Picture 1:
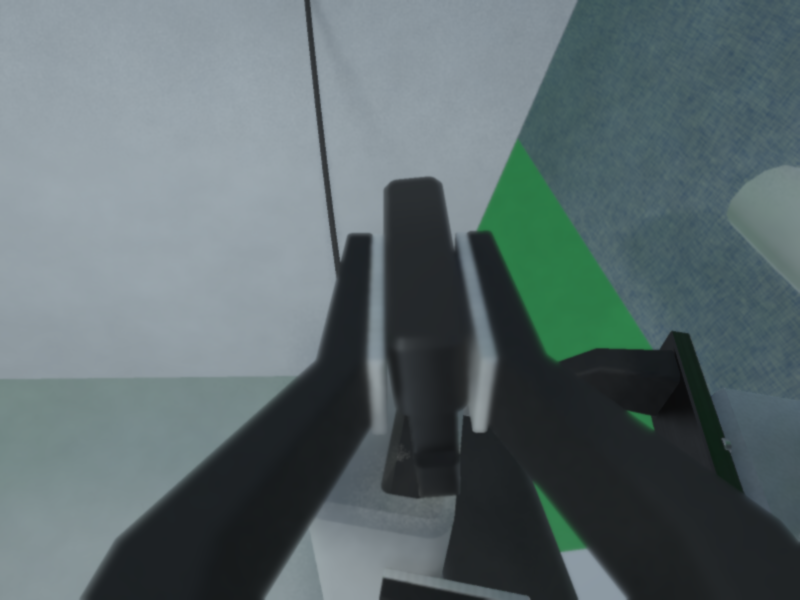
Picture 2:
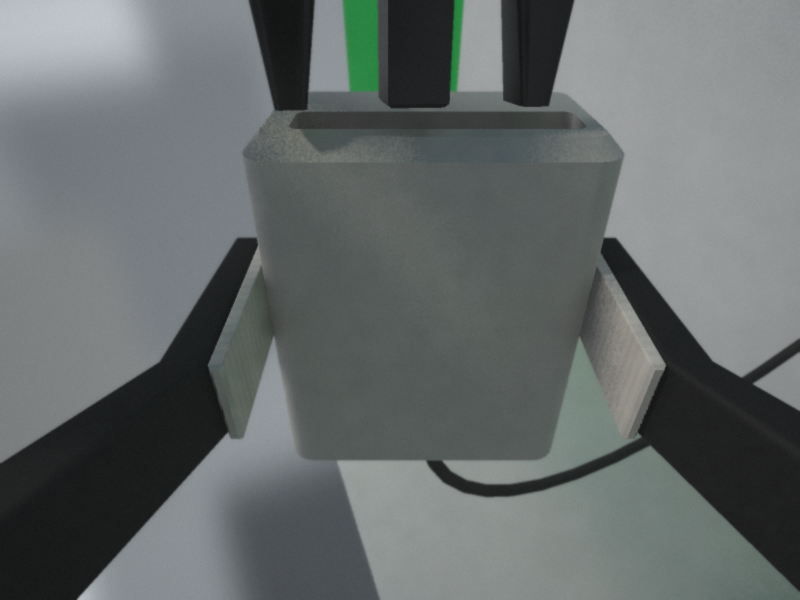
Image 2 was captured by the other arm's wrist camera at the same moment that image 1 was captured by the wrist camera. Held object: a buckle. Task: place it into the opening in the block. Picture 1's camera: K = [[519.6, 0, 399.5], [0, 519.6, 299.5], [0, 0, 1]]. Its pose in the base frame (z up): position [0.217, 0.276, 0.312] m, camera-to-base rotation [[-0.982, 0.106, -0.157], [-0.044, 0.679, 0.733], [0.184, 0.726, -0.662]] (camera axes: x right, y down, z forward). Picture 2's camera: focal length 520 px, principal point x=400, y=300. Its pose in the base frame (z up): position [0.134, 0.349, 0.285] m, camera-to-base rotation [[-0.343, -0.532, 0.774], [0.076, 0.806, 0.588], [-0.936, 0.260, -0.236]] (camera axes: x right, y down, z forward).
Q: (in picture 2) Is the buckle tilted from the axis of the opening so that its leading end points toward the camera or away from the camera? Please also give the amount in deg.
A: Toward, 7°

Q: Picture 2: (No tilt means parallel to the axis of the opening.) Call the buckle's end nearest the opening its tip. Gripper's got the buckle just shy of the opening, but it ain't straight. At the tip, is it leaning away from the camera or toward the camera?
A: Toward

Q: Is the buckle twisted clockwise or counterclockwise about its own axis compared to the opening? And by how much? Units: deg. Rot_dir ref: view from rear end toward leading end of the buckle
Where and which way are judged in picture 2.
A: Counterclockwise, 11°

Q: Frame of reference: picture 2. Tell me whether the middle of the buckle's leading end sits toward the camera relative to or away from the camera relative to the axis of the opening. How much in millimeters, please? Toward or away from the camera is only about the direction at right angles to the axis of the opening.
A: Toward, 4 mm

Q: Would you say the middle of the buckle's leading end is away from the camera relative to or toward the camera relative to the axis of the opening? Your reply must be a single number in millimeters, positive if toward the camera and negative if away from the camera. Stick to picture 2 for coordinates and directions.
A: 4

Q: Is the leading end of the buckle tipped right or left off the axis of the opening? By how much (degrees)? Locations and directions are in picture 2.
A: 0°
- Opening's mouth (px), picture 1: x=416, y=409
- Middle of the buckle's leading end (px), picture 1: x=433, y=417
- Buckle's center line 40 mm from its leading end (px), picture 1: x=419, y=257
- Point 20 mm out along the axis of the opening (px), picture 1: x=422, y=345
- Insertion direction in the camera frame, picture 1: [-0.03, 0.74, 0.68]
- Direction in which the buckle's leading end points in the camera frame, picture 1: [0.10, 0.75, 0.65]
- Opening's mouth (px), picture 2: x=436, y=119
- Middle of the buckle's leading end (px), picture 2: x=412, y=104
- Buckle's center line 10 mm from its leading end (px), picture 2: x=414, y=14
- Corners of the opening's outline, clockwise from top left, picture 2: x=297, y=111, x=571, y=111, x=590, y=129, x=286, y=129
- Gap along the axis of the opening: 3 mm
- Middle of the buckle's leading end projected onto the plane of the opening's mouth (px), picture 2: x=412, y=127
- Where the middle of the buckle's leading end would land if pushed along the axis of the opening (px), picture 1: x=432, y=425
